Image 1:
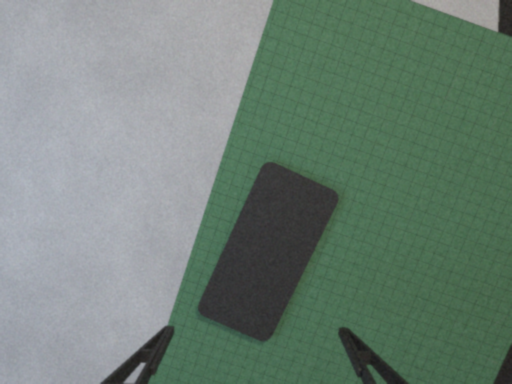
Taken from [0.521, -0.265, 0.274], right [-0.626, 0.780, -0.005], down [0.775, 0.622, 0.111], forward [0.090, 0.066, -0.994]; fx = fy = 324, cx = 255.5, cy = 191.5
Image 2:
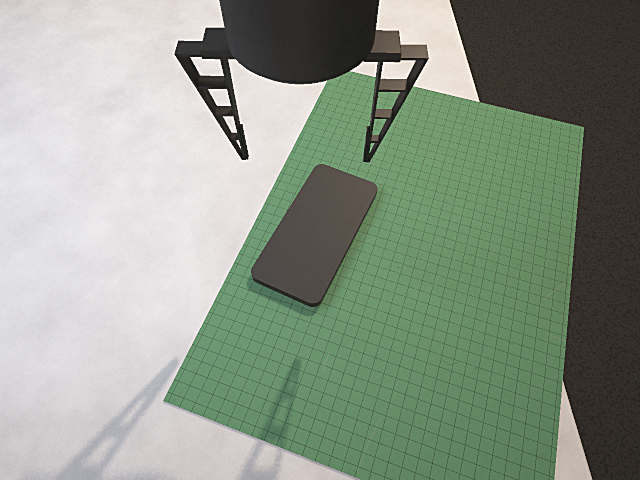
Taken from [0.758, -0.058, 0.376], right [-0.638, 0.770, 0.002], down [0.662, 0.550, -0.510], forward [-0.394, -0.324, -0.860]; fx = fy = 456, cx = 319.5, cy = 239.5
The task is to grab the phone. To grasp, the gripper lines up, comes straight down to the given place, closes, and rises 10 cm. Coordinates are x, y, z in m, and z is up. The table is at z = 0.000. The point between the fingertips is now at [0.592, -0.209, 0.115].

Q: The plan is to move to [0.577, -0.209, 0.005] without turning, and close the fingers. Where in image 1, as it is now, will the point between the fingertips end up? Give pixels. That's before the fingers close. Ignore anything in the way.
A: [267, 249]

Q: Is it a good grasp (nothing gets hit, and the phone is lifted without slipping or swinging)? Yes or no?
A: Yes

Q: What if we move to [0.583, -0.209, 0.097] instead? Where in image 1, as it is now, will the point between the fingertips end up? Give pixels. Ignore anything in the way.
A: [265, 301]

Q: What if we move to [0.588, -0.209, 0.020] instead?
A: [259, 264]
